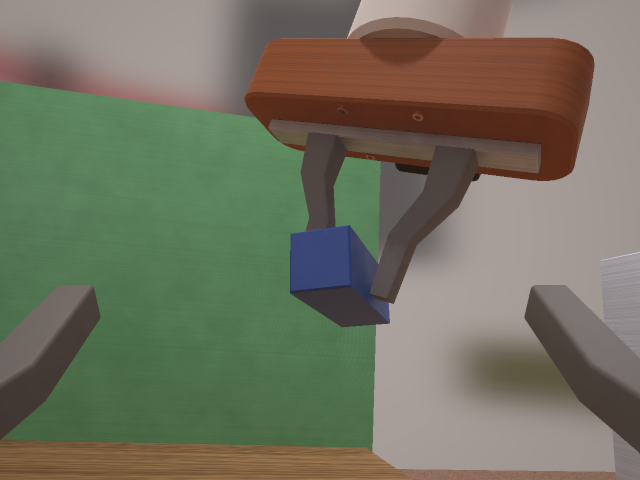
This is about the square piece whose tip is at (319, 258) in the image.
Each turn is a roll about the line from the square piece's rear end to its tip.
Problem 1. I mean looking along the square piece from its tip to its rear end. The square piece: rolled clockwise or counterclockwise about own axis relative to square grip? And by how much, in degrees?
Counterclockwise, 21 deg
